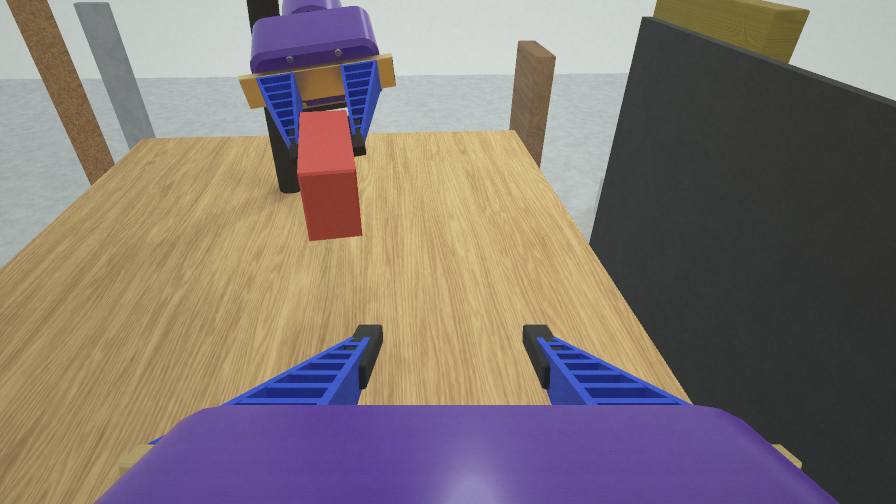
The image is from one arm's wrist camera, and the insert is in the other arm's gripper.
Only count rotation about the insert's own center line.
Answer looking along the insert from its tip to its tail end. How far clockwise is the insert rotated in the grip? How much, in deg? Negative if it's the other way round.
7

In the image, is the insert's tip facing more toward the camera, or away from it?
Toward

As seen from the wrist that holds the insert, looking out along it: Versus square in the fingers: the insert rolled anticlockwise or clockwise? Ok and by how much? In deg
Anticlockwise, 7°
